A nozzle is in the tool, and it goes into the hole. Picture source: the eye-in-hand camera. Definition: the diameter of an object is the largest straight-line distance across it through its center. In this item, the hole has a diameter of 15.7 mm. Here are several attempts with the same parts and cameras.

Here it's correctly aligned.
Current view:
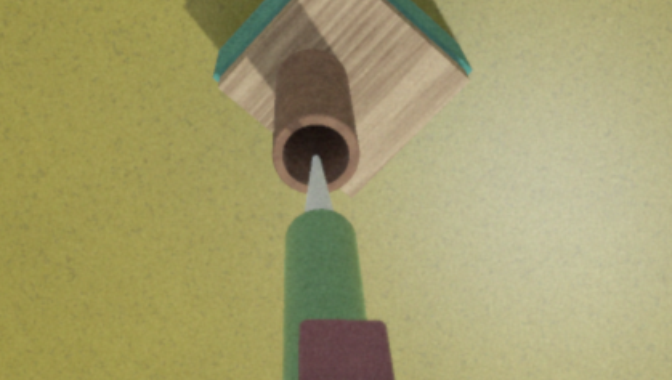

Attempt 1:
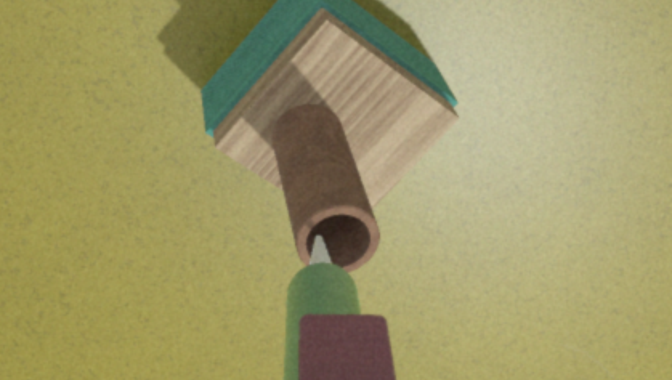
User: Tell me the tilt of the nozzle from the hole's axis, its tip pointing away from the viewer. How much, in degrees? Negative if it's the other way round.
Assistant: +21

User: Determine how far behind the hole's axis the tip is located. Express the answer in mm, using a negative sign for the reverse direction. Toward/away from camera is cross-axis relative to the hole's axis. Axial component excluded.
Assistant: -4.3

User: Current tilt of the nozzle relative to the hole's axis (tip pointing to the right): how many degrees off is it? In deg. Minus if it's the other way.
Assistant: +3
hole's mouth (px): x=338, y=241
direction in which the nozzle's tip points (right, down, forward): [0.01, -0.14, 0.99]

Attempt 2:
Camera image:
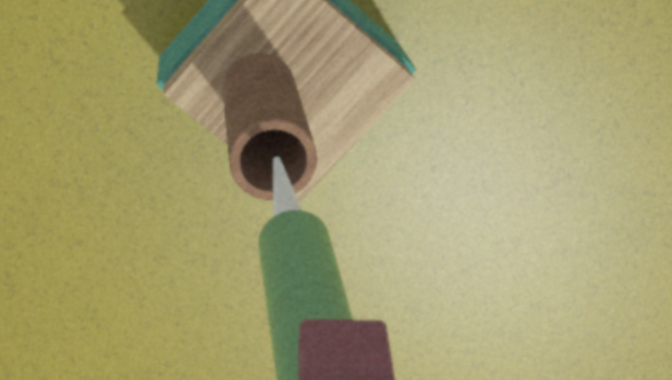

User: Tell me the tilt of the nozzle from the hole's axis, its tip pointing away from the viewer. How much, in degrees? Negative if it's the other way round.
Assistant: 0

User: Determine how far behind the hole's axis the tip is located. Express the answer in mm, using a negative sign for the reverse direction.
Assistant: -0.2

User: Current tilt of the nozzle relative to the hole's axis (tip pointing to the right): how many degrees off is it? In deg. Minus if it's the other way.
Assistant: 0
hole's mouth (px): x=273, y=161
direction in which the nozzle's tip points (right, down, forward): [-0.09, -0.33, 0.94]

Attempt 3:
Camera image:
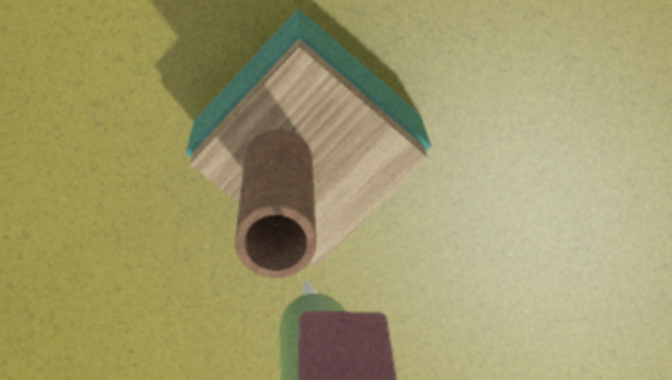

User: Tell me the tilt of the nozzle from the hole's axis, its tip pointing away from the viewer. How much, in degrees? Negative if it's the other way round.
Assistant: +18

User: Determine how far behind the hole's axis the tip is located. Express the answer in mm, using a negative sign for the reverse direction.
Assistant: +3.0

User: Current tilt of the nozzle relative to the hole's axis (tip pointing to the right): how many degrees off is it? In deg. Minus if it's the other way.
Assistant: -1
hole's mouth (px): x=275, y=242
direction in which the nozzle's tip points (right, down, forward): [-0.02, -0.03, 1.00]

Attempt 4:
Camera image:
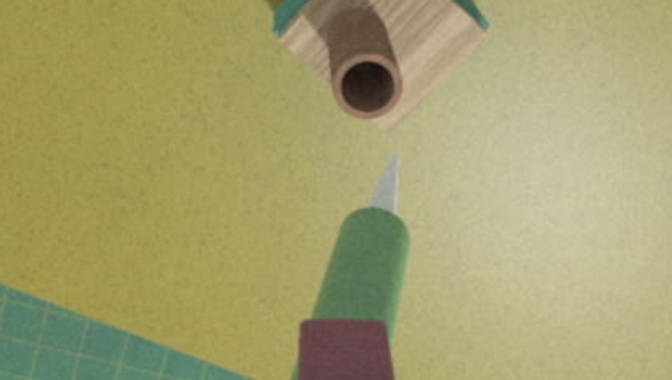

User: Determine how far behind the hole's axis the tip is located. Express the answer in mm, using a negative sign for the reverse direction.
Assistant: -4.6

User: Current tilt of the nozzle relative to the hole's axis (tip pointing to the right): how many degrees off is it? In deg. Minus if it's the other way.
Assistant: +11
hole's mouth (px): x=367, y=86
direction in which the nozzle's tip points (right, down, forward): [0.20, -0.34, 0.92]

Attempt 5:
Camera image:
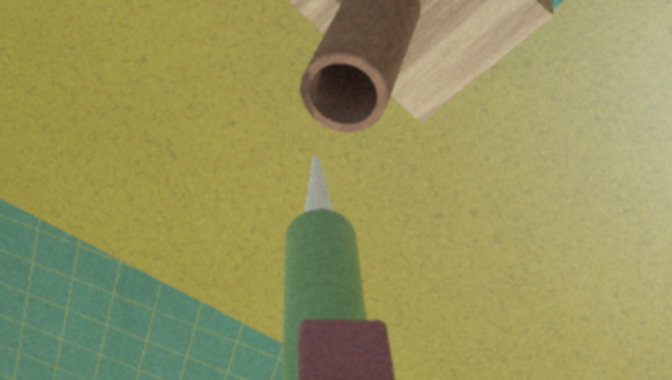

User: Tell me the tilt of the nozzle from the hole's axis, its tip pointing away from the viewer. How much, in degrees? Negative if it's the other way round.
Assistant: +14

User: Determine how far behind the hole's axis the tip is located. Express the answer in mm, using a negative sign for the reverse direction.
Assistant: +15.8

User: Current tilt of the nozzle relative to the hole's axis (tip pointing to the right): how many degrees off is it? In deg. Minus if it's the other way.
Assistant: -10
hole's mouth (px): x=343, y=94
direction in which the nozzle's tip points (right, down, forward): [0.00, -0.33, 0.94]
